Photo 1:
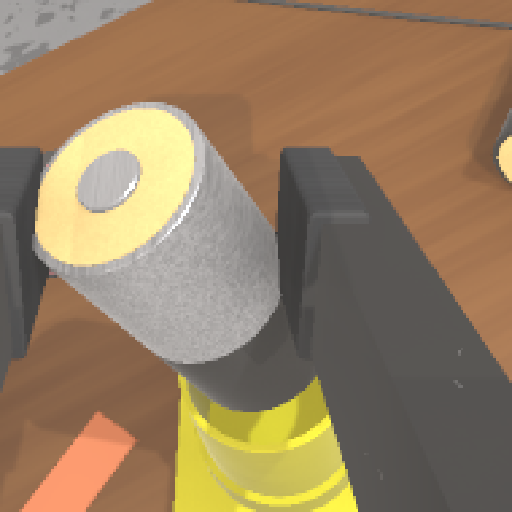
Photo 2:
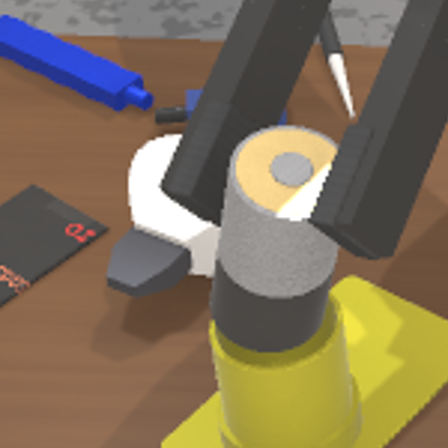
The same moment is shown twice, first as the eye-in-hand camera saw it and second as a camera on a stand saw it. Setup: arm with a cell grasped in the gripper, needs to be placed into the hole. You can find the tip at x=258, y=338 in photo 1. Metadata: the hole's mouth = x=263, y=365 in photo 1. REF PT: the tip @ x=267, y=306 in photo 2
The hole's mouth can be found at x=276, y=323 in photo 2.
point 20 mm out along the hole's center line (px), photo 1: x=252, y=325
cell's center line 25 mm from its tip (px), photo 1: x=208, y=285
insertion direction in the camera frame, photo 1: [0.21, 0.56, 0.80]
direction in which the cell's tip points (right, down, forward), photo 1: [0.47, 0.52, 0.71]
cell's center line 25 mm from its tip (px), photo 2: x=277, y=253
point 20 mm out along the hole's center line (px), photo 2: x=268, y=272
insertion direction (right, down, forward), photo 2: [0.00, 0.81, 0.58]
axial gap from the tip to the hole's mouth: 8.8 mm
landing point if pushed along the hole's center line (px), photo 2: x=271, y=328
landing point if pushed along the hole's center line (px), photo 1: x=262, y=355
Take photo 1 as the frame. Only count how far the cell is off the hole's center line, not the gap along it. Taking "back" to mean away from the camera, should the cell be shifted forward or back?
forward
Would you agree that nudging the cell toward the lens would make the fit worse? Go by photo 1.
No
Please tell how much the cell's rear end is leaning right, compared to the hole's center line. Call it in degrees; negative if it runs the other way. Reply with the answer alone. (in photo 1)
-16
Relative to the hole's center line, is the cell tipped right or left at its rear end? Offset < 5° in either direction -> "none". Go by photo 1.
left
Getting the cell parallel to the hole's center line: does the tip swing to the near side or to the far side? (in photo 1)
far side
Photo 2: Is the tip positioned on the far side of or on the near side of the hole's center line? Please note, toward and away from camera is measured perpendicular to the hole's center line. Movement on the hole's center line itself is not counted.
near side
